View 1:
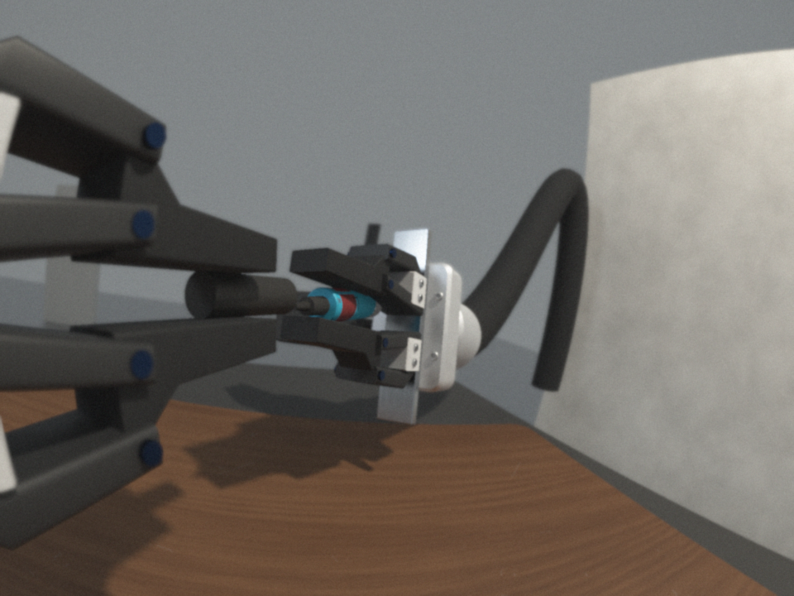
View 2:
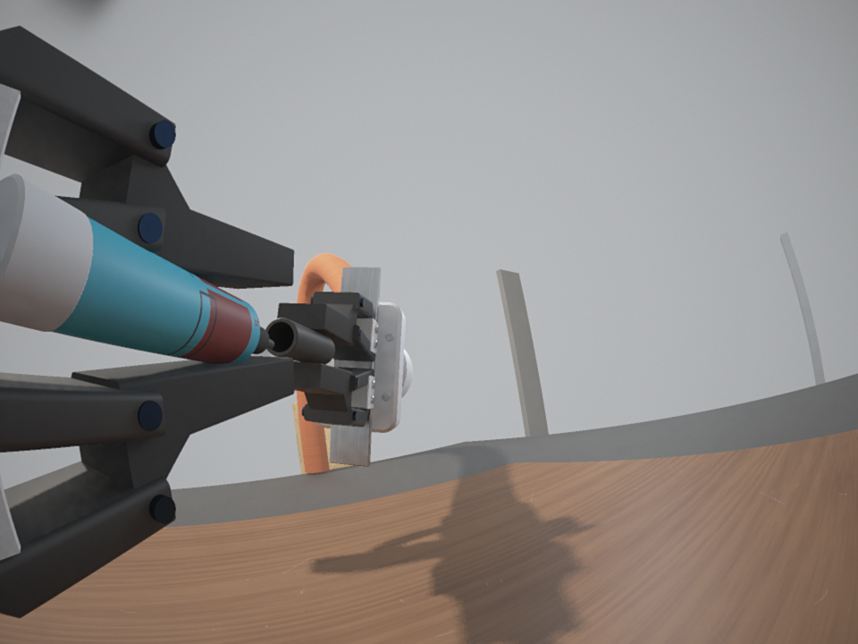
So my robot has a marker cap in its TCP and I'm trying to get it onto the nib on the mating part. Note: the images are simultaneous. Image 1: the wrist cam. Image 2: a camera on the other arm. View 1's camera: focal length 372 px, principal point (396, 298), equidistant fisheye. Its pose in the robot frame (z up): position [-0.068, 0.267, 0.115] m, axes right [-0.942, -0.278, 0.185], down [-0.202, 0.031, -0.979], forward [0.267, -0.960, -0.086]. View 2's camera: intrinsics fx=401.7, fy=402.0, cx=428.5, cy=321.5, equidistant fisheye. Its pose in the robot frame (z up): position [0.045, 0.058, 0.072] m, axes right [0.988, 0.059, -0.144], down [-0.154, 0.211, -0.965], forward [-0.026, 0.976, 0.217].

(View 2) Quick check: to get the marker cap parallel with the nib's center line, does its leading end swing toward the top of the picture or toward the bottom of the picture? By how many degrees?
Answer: up, 1°

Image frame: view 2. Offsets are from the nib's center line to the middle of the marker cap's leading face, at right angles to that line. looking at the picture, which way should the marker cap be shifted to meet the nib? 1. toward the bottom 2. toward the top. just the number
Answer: 1

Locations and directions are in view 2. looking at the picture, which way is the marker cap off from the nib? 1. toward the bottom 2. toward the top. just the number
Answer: 2

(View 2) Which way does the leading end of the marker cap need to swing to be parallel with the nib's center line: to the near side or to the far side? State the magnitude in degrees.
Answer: near side, 2°

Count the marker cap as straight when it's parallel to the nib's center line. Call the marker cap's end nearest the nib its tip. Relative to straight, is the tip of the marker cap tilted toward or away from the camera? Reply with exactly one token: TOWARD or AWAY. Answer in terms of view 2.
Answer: AWAY

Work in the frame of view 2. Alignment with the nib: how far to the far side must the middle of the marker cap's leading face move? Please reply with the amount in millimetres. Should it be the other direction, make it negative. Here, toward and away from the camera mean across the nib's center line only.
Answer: -3.5

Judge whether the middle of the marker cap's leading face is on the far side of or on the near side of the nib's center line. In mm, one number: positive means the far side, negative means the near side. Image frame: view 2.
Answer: +3.5

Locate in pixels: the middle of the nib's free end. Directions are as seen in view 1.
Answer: (294, 306)

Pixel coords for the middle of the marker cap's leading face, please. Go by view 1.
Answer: (282, 296)

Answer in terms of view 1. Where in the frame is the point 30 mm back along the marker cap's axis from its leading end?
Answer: (217, 294)

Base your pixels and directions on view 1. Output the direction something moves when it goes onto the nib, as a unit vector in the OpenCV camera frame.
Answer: [0.26, 0.00, 0.97]

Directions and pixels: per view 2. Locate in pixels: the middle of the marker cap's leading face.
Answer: (280, 336)

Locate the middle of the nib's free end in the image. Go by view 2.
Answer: (270, 344)

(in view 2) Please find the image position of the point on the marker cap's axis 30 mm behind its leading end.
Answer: (314, 348)

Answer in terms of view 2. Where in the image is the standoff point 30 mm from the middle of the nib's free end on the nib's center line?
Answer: (307, 355)

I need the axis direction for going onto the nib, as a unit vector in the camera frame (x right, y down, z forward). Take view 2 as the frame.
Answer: [-0.04, -0.18, -0.98]

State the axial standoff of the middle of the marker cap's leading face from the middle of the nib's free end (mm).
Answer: 12.0 mm

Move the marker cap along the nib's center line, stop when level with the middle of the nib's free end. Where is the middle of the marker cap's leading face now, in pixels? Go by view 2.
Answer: (263, 330)

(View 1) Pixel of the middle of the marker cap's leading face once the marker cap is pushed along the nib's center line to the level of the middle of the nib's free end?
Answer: (301, 296)

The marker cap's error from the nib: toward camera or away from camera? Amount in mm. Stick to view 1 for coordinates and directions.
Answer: Toward camera, 2.8 mm.

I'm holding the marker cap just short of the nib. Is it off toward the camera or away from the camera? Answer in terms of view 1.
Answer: It's off toward the camera.
